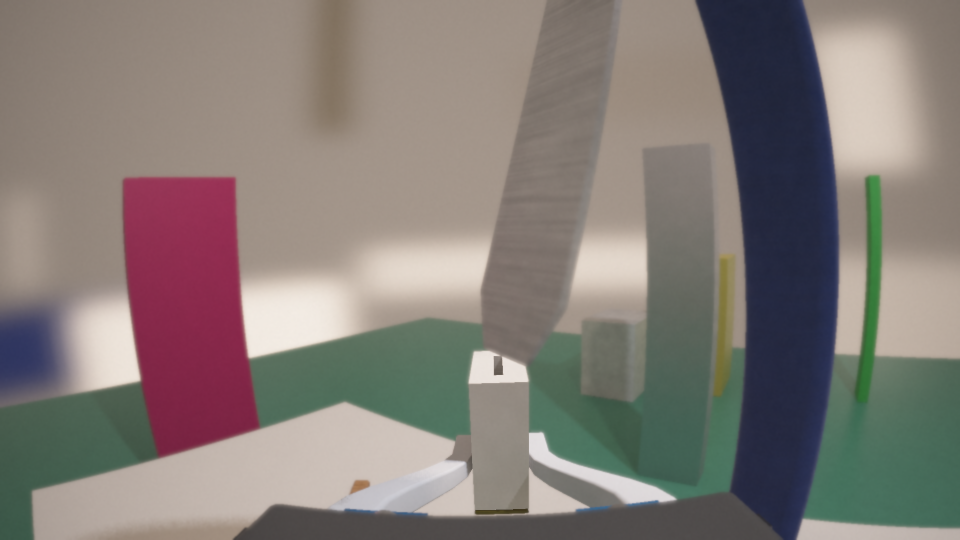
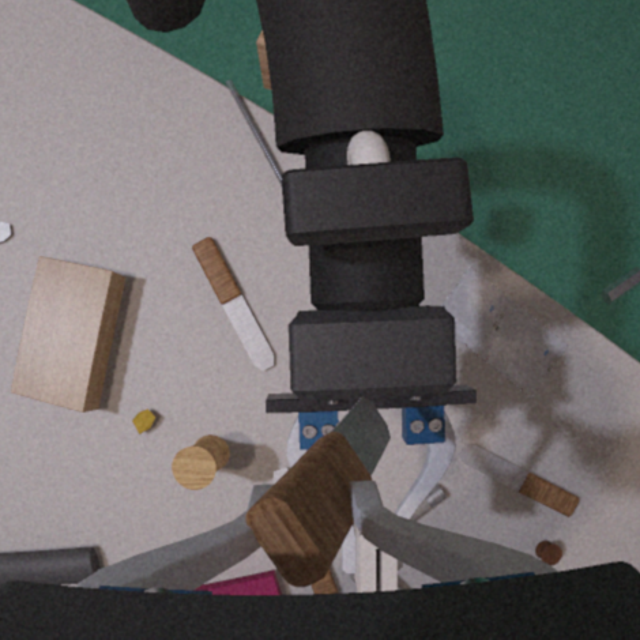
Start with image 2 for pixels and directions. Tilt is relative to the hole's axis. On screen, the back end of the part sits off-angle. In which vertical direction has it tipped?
Down

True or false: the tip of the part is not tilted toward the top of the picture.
False

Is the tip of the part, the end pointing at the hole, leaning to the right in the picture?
Yes

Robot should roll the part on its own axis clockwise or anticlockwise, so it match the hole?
clockwise

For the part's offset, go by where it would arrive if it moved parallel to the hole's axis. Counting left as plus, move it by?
-3.1 mm

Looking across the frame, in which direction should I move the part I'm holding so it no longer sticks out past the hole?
To the right.

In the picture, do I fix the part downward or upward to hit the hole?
Fix it downward in the picture.

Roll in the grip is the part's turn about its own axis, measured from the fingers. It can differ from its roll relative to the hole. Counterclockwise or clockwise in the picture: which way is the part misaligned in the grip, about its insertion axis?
counterclockwise

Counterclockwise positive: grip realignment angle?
-33°

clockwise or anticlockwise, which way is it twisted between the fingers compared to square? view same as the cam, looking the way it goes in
anticlockwise
